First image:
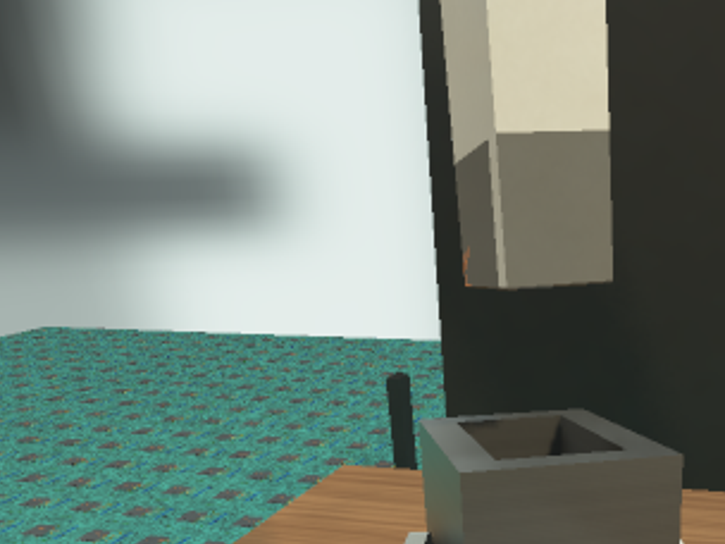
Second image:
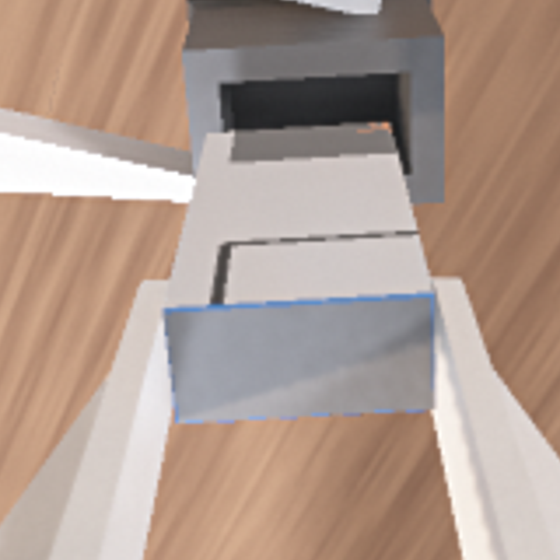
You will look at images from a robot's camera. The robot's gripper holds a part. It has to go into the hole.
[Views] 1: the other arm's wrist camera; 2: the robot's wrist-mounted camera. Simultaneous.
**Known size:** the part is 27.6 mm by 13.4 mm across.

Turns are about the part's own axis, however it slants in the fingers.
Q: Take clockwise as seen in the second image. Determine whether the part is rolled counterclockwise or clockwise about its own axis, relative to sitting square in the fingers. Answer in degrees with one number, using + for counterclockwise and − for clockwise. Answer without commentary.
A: 3
